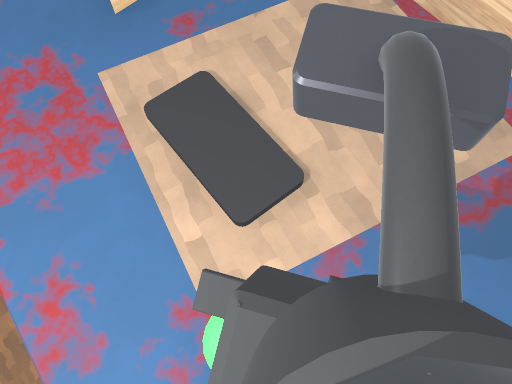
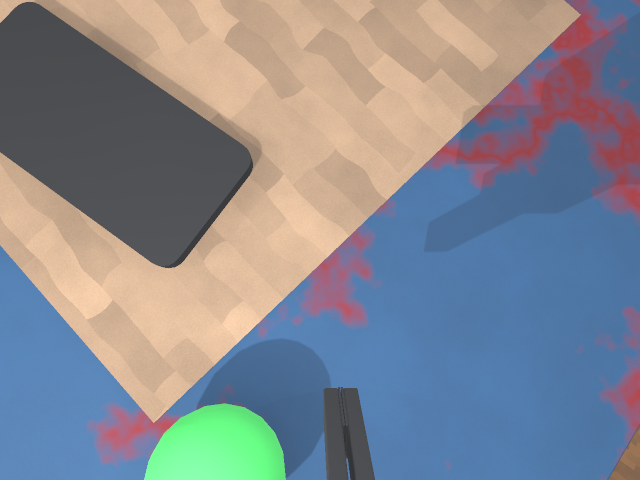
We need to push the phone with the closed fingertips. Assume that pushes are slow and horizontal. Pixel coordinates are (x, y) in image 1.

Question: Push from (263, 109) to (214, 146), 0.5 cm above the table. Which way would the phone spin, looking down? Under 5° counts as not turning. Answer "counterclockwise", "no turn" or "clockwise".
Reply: no turn
